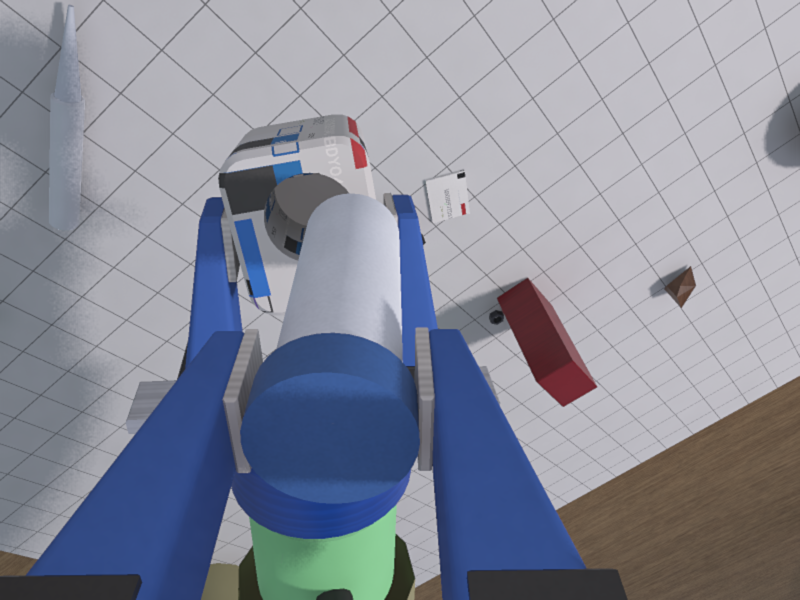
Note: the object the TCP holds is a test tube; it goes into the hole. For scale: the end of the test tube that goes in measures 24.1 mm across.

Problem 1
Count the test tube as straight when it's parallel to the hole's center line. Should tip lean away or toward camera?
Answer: away
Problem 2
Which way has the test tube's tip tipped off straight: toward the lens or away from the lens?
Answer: Toward the lens, by 9°.
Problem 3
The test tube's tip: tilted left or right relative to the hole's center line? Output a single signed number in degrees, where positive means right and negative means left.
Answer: 4
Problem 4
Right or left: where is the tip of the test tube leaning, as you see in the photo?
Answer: right
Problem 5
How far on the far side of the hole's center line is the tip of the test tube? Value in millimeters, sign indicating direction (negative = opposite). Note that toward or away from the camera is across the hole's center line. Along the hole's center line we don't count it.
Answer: 1.8
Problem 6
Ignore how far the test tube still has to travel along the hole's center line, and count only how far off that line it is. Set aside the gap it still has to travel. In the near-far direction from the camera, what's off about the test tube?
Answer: It's too far from the camera.
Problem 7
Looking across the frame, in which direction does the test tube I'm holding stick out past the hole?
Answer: To the right.
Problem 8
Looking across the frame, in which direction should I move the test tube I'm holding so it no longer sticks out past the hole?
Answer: To the left.
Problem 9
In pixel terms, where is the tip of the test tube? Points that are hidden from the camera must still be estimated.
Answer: (352, 235)
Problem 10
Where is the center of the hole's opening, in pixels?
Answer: (311, 219)
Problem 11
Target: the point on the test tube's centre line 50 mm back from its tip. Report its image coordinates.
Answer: (340, 350)
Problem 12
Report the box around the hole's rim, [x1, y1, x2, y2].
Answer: [264, 172, 357, 262]
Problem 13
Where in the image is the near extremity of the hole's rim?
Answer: (311, 172)
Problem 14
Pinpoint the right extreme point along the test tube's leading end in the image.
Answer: (394, 237)
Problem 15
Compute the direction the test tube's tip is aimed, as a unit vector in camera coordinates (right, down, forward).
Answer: [-0.01, -0.53, 0.85]
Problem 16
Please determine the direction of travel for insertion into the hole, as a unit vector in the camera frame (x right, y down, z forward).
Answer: [-0.09, -0.40, 0.91]
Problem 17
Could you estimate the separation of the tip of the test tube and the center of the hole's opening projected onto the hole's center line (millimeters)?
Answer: 7.5 mm
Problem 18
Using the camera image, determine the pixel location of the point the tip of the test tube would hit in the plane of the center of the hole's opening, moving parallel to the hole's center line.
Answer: (352, 226)
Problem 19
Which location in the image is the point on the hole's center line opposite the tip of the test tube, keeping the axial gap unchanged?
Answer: (310, 227)
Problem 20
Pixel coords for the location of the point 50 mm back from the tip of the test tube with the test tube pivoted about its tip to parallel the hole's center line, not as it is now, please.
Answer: (359, 316)
